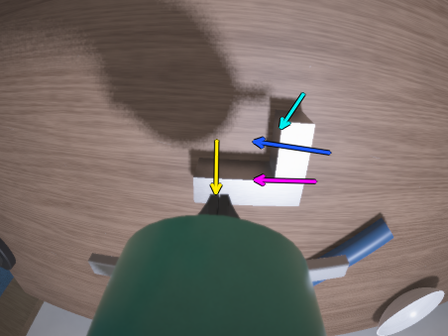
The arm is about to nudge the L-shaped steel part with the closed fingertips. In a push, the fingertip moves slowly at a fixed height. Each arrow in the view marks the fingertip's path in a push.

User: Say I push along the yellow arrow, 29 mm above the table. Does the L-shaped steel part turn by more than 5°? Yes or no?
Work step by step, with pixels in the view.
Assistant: The push goes from (216, 140) to (215, 192).
In the view, it goes mostly down.
The center of mass is at (262, 169). Projected to the push's height, it's at (263, 176).
The push's line passes left of the center of mass.
Pushing down, left of the center of mass, turns it counterclockwise.
Answer: Yes
